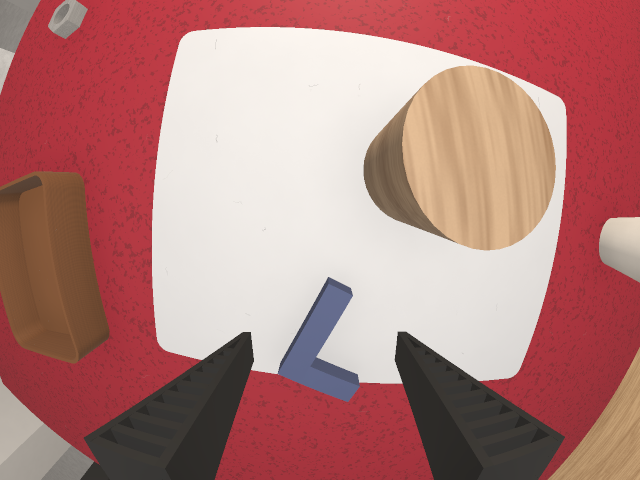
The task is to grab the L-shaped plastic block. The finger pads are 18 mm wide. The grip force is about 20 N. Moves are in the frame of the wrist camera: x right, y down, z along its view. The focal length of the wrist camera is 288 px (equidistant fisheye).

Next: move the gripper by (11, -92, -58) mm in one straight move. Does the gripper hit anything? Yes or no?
Yes

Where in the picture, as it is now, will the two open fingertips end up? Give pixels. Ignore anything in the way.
(242, 129) and (471, 134)

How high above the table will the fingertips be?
98 mm
